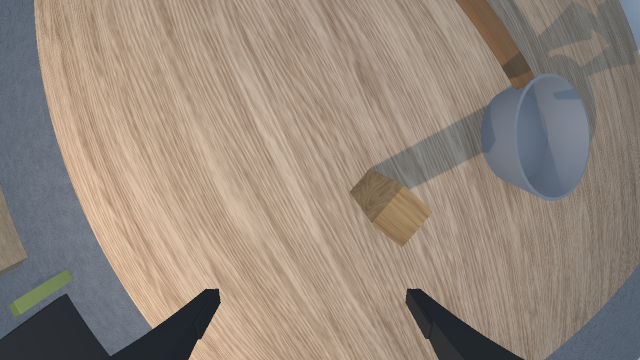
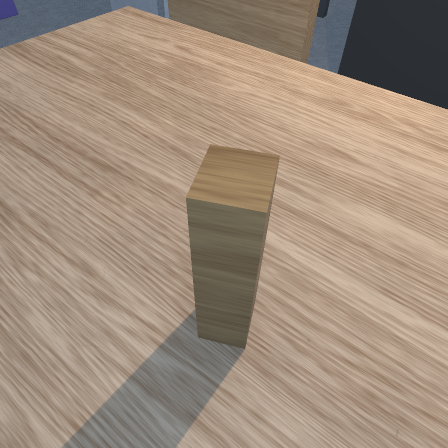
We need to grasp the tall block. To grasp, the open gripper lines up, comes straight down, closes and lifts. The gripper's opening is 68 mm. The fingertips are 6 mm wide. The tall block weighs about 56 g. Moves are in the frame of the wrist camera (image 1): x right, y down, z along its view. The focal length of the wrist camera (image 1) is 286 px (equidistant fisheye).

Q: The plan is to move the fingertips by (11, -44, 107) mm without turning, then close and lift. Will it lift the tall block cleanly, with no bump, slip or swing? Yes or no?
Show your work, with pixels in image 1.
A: Open fingertips: (283, 177) and (378, 177)
Their height above the table: 77 mm
Way in: a finger hits the tall block at (400, 189).
Answer: No

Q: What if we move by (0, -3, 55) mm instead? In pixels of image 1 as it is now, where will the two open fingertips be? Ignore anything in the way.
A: (252, 252) and (377, 252)

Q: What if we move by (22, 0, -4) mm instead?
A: (276, 304) and (462, 293)

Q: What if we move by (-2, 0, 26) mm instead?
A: (235, 273) and (385, 273)

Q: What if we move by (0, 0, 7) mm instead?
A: (225, 288) and (400, 288)
